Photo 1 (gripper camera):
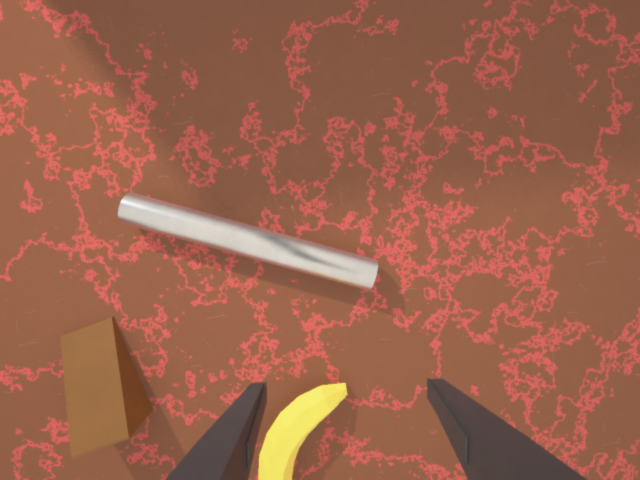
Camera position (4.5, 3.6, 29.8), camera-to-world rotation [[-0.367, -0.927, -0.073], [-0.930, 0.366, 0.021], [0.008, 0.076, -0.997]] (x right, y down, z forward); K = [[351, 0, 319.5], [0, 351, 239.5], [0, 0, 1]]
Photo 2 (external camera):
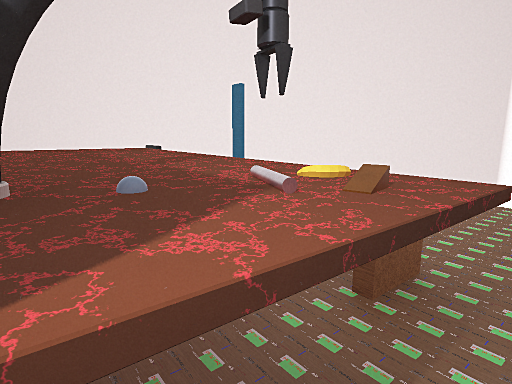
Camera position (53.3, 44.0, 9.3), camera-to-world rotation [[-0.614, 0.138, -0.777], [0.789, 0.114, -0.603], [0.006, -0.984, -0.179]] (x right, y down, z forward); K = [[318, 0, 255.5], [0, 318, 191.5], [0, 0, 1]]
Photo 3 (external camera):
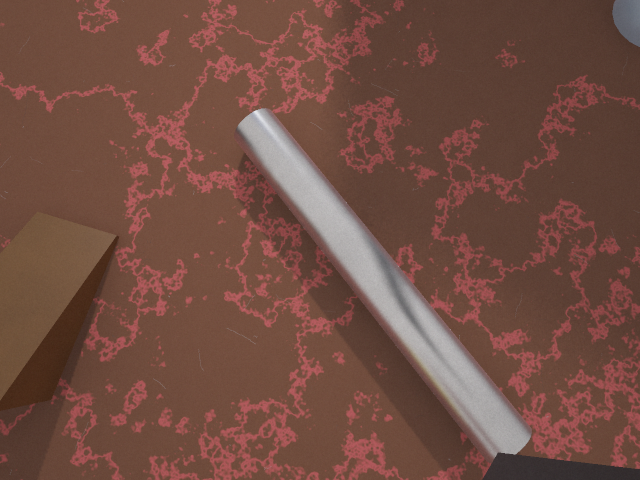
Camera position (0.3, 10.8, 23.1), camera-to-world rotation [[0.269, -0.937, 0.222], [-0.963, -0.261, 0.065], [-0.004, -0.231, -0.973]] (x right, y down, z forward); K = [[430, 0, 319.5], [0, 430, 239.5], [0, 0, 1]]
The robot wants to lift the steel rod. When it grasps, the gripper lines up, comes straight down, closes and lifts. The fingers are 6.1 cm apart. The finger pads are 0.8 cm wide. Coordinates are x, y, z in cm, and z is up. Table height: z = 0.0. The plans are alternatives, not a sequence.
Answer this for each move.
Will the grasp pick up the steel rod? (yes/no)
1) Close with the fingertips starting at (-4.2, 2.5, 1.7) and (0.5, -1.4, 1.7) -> no
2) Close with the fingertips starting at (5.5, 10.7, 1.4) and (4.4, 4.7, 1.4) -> no
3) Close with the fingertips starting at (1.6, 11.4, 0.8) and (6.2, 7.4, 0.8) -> yes
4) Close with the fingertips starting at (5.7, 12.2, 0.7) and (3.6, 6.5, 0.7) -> no
